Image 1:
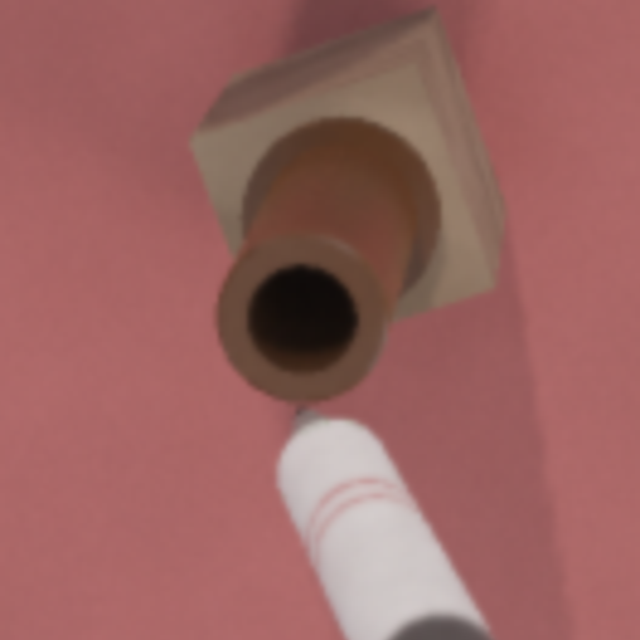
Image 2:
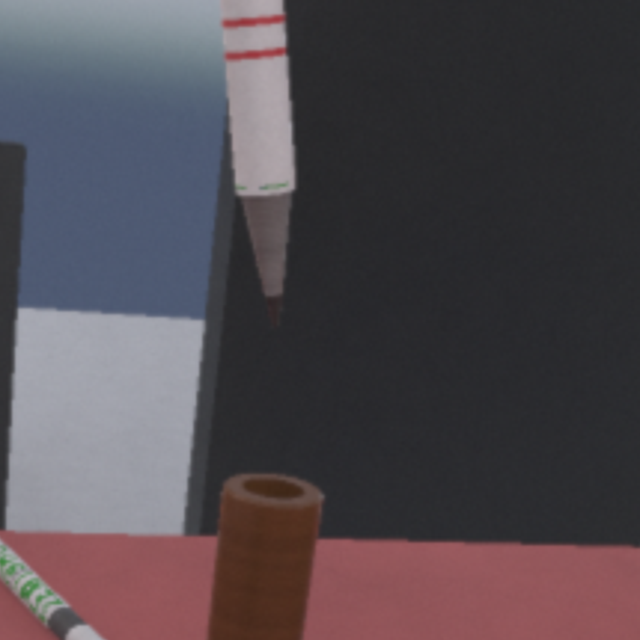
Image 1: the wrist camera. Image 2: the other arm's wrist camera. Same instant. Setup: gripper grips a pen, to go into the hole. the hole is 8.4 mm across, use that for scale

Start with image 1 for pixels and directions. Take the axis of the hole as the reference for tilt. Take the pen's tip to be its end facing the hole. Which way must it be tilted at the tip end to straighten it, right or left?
right
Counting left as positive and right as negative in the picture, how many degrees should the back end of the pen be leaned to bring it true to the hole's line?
11.6°
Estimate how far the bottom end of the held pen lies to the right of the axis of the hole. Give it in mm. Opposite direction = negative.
1.6
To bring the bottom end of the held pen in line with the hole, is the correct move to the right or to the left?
left
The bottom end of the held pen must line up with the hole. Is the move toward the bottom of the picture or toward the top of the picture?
up
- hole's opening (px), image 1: x=302, y=319
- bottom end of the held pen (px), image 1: x=301, y=411
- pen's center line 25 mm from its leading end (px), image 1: x=349, y=504
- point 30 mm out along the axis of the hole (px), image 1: x=265, y=414
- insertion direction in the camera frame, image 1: [0.00, -0.19, 0.98]
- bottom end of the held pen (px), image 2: x=276, y=326
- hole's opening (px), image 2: x=273, y=488
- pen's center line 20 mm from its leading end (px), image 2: x=263, y=165
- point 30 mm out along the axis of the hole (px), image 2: x=302, y=258
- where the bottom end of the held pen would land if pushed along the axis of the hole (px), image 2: x=257, y=483
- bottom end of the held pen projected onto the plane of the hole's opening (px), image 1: x=324, y=344
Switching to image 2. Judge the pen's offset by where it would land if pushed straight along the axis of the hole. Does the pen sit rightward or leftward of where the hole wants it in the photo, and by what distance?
Leftward, 2.2 mm
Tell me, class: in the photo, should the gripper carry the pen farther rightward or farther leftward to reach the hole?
It should carry it farther rightward.
